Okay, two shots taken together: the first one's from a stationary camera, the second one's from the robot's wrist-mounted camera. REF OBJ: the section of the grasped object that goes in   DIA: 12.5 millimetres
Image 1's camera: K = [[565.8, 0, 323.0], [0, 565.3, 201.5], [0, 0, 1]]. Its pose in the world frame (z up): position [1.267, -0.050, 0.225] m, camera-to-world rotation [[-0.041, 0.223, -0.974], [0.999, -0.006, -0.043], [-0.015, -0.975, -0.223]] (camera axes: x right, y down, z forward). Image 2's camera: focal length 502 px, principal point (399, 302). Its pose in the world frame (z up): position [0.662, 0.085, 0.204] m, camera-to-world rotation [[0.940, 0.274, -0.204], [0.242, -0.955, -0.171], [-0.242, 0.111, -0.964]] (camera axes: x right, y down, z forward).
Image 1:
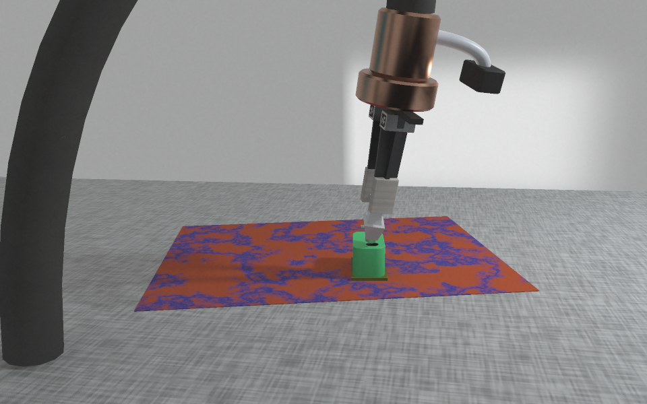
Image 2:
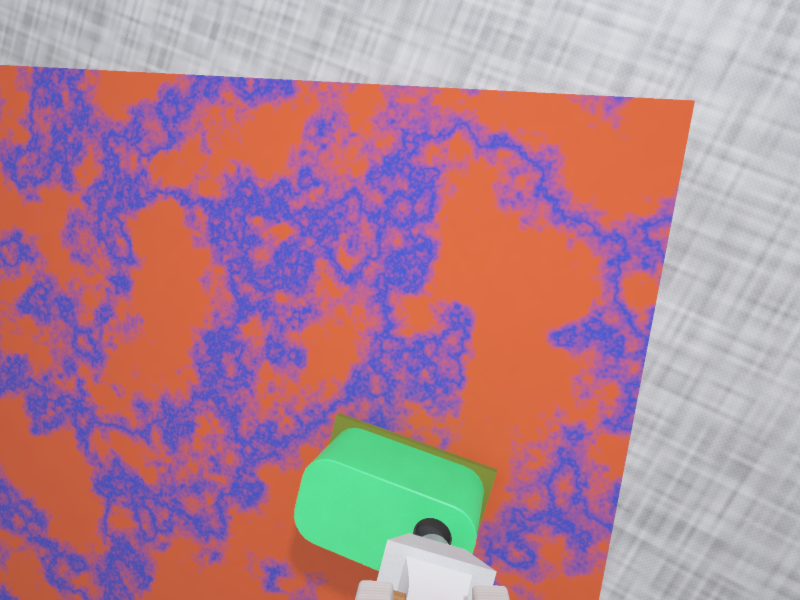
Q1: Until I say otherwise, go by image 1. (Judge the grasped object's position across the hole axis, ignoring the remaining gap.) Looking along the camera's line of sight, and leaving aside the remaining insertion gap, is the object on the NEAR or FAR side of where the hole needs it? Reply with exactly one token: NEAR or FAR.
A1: NEAR
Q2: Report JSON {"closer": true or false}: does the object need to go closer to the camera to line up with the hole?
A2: {"closer": false}
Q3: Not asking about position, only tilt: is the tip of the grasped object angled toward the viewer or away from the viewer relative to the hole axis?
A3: away
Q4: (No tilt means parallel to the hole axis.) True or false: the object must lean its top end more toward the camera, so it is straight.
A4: False
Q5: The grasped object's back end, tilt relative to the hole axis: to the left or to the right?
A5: right
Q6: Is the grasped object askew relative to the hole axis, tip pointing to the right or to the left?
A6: left
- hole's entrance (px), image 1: (372, 244)
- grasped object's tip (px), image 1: (370, 240)
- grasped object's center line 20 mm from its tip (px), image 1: (373, 224)
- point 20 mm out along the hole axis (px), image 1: (372, 227)
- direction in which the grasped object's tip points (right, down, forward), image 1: [-0.13, 0.92, 0.36]
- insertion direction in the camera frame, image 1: [0.02, 0.97, 0.22]
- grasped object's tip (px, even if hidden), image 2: (432, 550)
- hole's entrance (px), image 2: (432, 536)
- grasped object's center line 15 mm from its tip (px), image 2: (432, 574)
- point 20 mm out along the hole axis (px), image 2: (421, 571)
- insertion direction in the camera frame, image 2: [0.24, -0.11, 0.96]
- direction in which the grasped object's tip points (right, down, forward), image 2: [0.07, -0.01, 1.00]
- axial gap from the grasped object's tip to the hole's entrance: 4 mm
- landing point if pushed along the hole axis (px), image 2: (434, 543)
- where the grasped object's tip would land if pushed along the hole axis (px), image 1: (370, 244)
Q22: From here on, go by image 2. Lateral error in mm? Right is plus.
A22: 2 mm
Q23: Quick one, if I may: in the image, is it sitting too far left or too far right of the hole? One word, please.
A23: right
